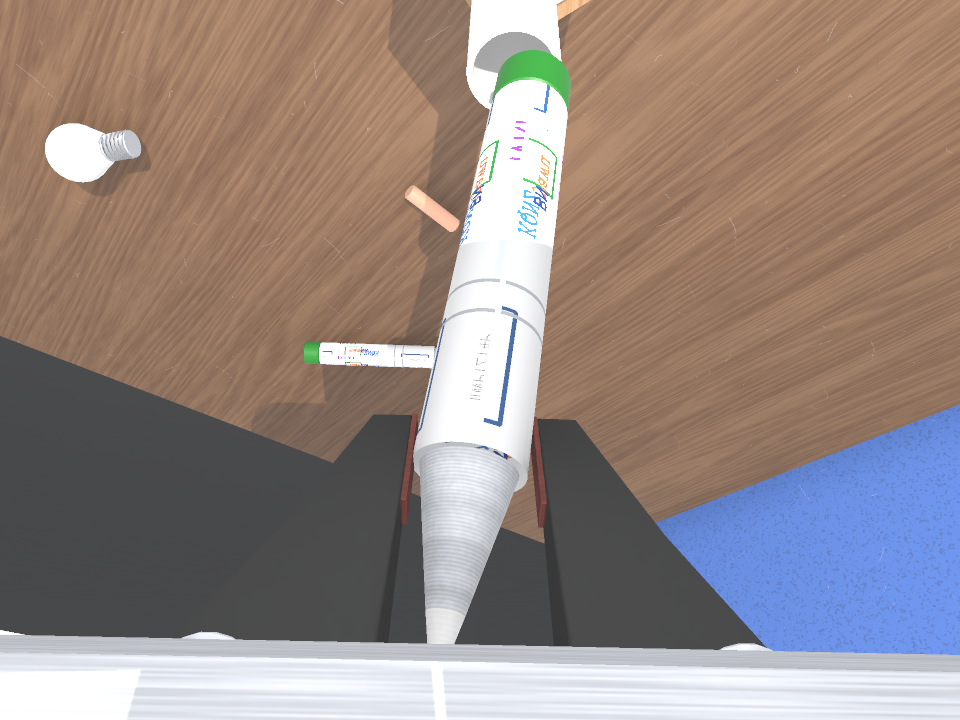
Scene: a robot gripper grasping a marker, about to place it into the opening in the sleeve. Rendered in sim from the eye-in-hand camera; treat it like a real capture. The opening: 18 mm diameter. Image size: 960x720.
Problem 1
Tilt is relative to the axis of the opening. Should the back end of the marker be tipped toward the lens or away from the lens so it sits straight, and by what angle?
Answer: Toward the lens, 2°
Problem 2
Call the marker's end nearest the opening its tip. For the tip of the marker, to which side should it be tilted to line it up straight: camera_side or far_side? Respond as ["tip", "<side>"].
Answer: ["tip", "far_side"]
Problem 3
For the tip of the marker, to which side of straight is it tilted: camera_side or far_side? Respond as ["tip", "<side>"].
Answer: ["tip", "camera_side"]
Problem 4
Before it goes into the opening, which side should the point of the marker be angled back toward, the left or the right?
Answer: It should be angled back toward the left.
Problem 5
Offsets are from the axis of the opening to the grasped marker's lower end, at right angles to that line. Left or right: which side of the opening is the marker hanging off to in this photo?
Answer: right
